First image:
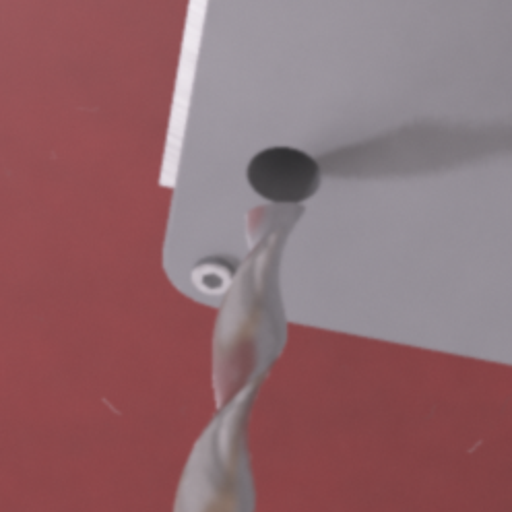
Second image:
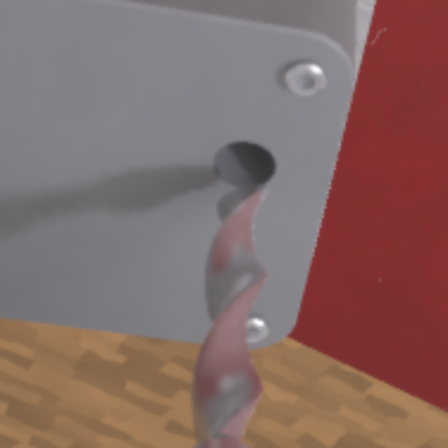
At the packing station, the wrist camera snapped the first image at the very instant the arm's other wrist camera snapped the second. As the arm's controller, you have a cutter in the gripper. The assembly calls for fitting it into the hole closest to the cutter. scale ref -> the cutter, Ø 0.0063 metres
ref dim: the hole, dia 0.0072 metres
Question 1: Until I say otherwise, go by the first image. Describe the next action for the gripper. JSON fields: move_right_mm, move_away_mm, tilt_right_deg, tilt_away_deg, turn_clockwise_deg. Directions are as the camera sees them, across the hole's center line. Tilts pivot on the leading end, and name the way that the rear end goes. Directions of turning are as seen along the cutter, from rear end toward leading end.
{"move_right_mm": 0.3, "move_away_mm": -0.1, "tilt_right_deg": 2, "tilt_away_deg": -11, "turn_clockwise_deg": 0}
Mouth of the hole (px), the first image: [284, 175]
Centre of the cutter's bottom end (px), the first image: [275, 212]
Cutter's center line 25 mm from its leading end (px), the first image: [224, 459]
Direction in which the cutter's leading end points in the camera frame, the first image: [0.12, -0.71, 0.69]
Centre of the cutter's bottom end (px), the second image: [242, 198]
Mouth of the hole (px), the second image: [244, 165]
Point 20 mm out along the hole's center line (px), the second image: [225, 304]
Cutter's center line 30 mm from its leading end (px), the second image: [226, 395]
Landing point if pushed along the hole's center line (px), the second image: [246, 165]
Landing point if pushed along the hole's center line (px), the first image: [281, 175]
